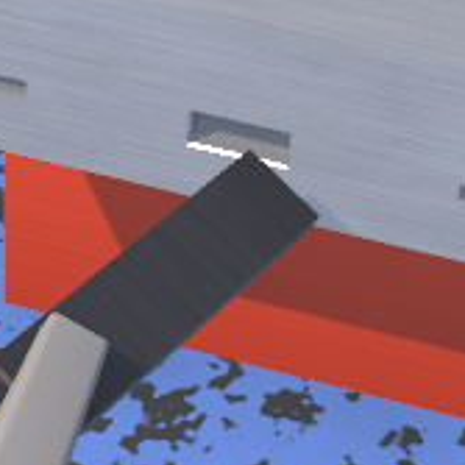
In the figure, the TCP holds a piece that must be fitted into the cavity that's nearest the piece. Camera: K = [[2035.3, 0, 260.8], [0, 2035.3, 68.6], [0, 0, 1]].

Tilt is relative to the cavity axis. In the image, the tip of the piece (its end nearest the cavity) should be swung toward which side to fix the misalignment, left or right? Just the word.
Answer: left
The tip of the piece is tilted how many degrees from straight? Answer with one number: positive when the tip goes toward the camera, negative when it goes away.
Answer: -3.0°
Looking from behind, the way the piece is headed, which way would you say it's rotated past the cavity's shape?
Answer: Clockwise.
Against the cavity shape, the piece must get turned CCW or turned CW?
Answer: CCW
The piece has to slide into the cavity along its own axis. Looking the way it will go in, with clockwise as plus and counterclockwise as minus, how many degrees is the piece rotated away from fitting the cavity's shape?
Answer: +23.0°
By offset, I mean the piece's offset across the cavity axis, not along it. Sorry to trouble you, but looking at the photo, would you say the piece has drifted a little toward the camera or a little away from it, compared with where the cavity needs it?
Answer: toward
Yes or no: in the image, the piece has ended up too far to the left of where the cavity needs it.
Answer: No
